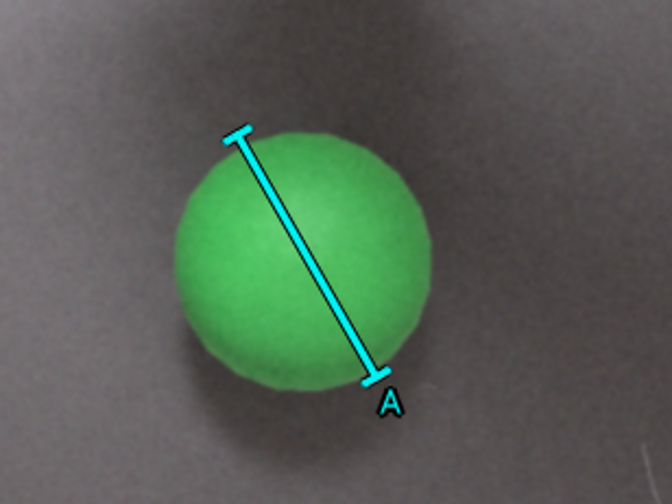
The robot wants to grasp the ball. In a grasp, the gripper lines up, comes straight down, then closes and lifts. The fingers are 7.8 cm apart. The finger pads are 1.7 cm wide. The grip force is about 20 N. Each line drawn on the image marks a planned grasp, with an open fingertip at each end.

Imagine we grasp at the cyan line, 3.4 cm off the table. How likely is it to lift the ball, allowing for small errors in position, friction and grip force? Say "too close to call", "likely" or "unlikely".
likely
